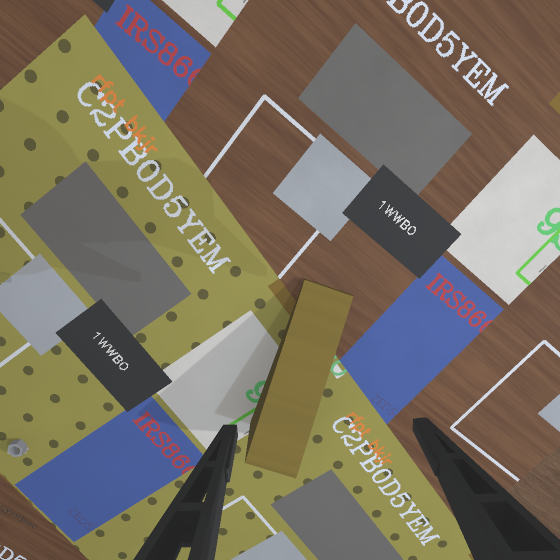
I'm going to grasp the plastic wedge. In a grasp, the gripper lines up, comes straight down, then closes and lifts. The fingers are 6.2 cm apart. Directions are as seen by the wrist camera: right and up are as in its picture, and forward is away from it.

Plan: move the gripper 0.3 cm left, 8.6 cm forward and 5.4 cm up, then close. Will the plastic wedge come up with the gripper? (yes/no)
no

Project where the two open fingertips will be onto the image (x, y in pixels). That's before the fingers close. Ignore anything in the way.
[247, 278] and [356, 274]
